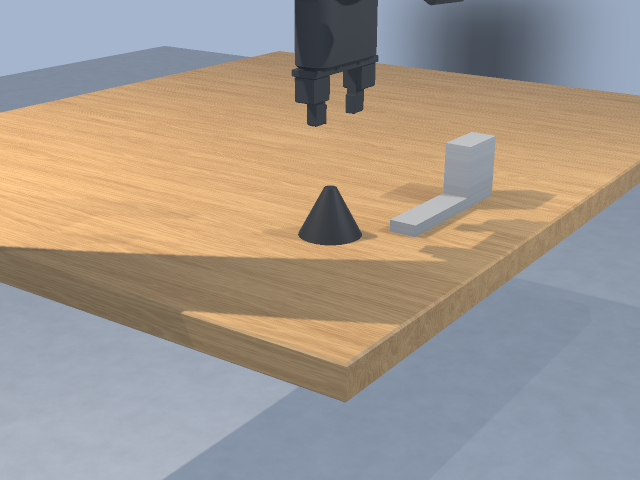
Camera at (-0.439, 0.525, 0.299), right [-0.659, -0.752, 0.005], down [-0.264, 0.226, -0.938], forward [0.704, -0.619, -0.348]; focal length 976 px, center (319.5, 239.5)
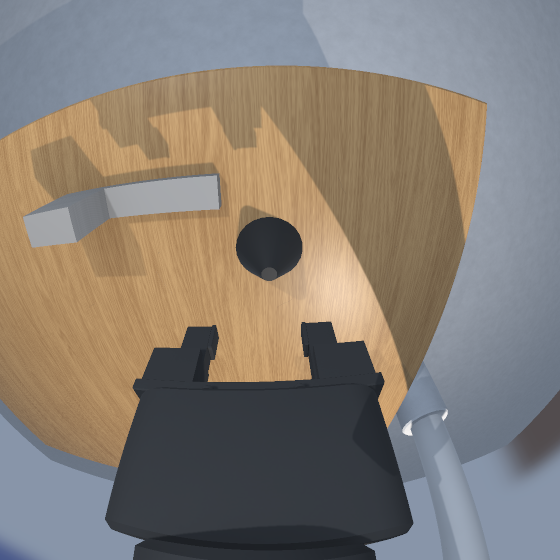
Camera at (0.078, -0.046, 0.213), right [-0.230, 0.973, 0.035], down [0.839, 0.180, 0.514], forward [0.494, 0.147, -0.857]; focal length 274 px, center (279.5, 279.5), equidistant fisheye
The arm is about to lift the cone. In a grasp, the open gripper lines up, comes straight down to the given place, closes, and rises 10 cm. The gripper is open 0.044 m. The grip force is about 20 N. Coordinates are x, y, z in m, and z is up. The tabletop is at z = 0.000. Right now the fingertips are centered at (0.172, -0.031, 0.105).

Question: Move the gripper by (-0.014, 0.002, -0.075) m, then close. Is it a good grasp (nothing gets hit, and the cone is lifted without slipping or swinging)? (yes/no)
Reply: no

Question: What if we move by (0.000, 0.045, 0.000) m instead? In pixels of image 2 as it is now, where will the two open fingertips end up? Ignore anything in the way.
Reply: (299, 344) and (375, 338)

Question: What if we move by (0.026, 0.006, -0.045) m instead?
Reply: (231, 317) and (292, 315)
